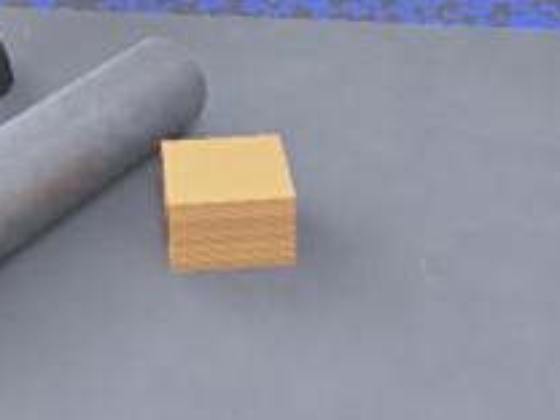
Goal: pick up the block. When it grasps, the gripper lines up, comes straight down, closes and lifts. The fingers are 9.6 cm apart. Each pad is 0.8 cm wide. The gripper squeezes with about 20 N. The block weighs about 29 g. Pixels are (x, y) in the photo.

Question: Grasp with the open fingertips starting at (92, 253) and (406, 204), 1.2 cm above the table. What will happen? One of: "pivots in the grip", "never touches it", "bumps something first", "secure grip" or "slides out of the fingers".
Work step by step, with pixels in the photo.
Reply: Way in: clear.
The fingers overlap it by 1.1 cm from their tips.
Width at the pads: 3.6 cm
Once gripped, the pads press on it head-on.
Weight: about 29 g
Center of mass: (226, 201), 1.8 cm horizontally from the middle of where it's gripped
The pads can hold that.
Answer: secure grip
